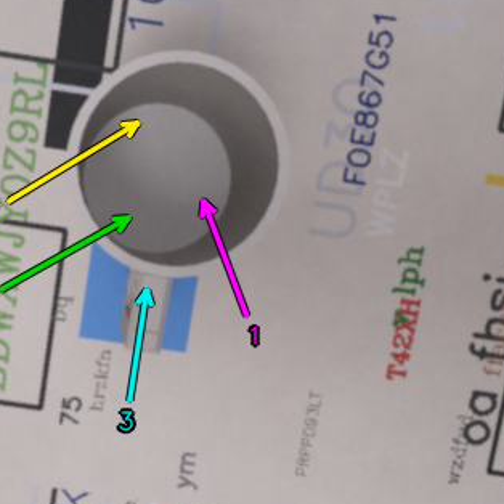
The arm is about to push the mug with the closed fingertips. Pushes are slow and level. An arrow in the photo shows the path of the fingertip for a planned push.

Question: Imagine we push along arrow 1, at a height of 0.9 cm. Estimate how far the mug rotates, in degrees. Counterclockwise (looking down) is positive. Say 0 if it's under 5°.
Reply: 17

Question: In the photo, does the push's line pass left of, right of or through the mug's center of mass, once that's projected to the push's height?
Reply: Right of it

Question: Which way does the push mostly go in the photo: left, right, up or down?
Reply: up

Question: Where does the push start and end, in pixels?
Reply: From (246, 314) to (203, 201)
